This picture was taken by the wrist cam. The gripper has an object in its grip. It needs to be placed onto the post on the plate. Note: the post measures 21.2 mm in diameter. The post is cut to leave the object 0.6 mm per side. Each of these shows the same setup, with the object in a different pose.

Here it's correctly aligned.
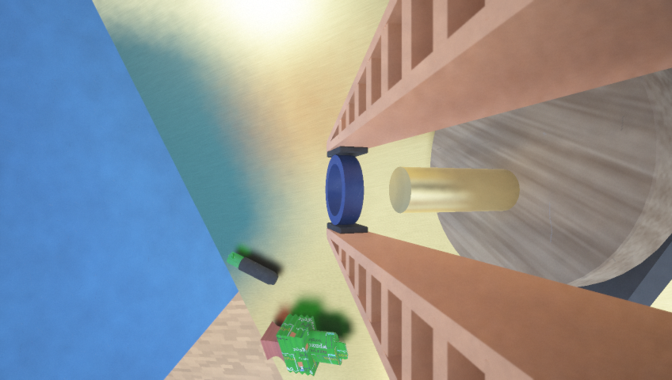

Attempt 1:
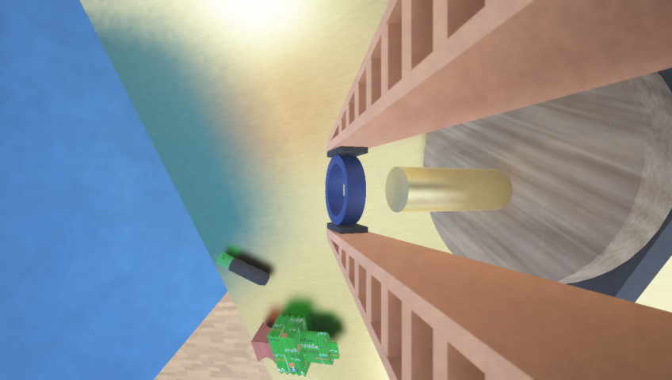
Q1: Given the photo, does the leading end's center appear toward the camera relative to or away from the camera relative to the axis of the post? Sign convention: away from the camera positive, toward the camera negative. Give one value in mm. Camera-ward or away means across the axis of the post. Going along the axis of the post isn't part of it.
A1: -0.3
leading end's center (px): [352, 190]
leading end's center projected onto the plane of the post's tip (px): [396, 190]
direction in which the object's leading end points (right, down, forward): [0.95, 0.00, 0.32]

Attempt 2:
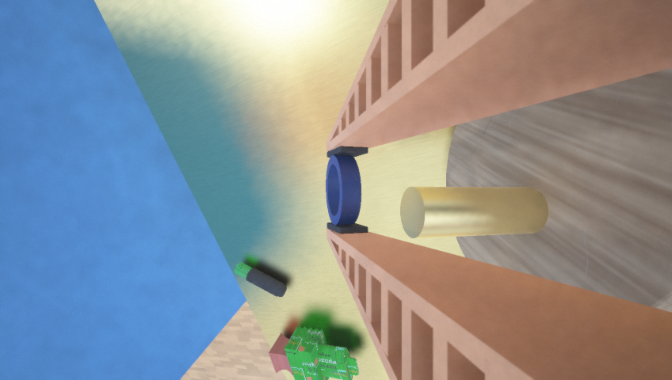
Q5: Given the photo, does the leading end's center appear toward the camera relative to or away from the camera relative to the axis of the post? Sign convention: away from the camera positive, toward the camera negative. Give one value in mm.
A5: 12.5
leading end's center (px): [350, 189]
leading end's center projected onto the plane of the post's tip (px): [397, 189]
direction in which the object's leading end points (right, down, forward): [0.97, -0.03, 0.24]

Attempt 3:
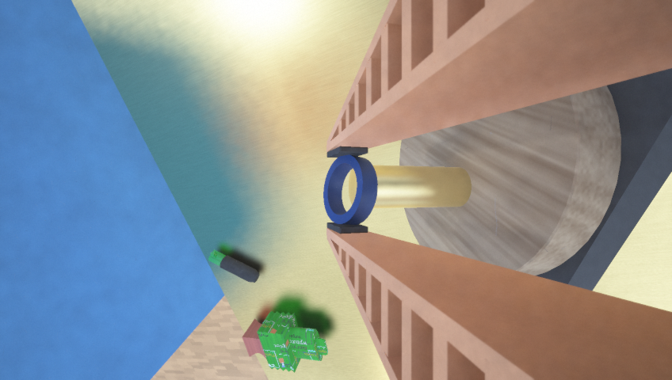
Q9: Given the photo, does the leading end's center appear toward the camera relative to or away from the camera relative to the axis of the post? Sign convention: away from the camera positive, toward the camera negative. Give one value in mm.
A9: -11.5
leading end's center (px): [356, 190]
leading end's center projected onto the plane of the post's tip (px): [365, 190]
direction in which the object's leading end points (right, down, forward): [0.84, 0.11, 0.53]

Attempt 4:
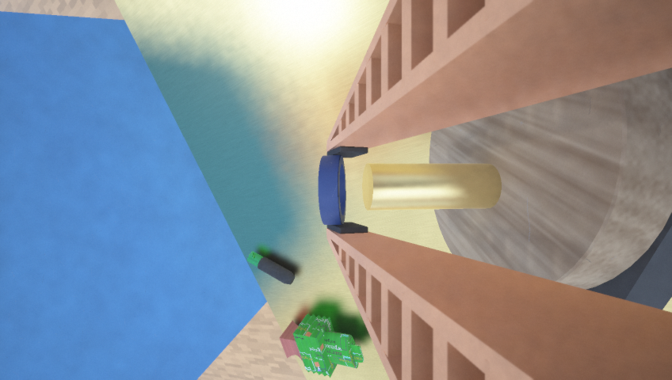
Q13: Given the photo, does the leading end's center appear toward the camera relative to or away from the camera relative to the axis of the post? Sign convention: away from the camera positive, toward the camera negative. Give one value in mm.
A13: -4.6
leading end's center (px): [342, 189]
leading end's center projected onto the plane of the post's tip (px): [369, 189]
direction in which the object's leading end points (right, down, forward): [0.99, -0.02, -0.13]

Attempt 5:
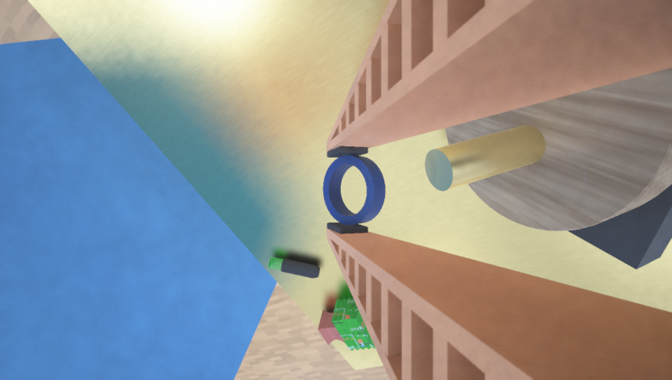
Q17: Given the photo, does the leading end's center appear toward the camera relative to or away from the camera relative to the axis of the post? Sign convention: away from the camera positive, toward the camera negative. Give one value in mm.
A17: -1.4
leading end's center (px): [358, 189]
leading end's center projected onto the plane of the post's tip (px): [438, 166]
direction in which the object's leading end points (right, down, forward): [0.71, -0.04, 0.70]

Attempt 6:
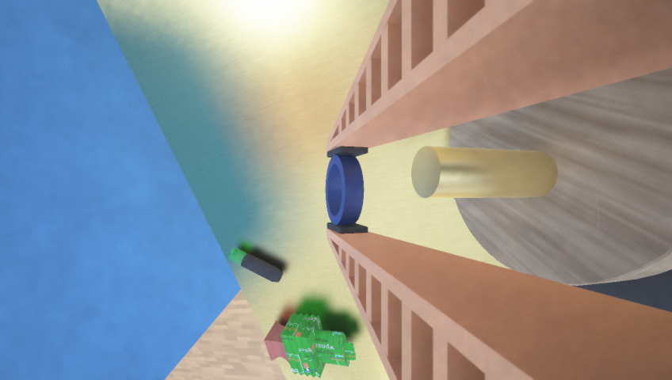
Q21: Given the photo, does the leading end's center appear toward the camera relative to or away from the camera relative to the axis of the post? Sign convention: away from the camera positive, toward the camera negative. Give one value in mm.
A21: 16.3
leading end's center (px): [351, 190]
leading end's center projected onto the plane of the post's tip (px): [404, 190]
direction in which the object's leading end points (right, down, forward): [0.96, 0.00, 0.28]

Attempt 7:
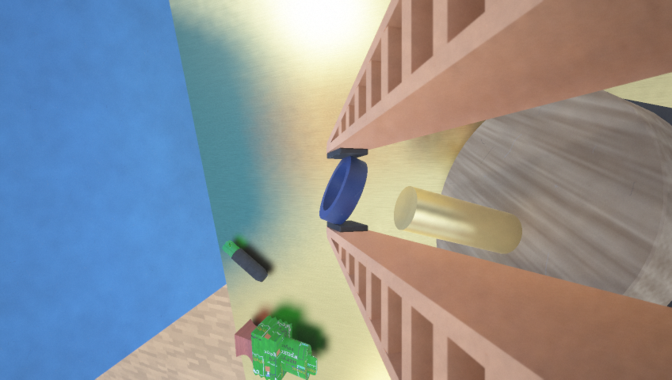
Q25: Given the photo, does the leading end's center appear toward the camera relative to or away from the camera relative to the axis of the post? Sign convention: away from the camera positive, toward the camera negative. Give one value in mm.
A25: -3.5
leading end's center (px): [350, 193]
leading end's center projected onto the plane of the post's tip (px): [408, 208]
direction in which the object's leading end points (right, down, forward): [0.89, 0.39, 0.23]
